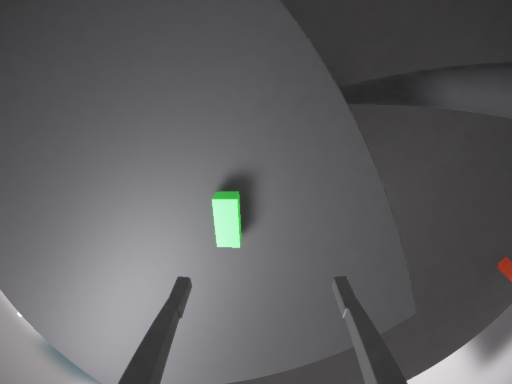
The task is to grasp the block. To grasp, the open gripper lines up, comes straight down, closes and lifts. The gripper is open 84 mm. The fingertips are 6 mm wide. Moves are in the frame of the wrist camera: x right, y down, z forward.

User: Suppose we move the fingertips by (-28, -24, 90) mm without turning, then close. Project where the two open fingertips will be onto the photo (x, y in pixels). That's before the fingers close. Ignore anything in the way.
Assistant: (187, 222) and (274, 223)

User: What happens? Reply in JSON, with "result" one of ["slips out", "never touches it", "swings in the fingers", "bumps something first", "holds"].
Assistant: {"result": "holds"}

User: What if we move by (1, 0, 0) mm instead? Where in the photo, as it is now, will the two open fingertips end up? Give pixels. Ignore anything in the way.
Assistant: (193, 282) and (334, 281)

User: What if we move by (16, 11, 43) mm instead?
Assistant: (227, 276) and (333, 273)

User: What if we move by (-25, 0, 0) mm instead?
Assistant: (153, 278) and (291, 284)

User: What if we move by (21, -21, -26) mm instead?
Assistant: (218, 263) and (389, 256)

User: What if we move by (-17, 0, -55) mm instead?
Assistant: (120, 324) and (334, 336)

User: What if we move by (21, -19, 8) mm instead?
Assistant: (226, 249) and (360, 245)

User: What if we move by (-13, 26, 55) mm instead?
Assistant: (195, 285) and (294, 287)

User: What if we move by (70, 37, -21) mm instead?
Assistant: (311, 351) and (428, 326)
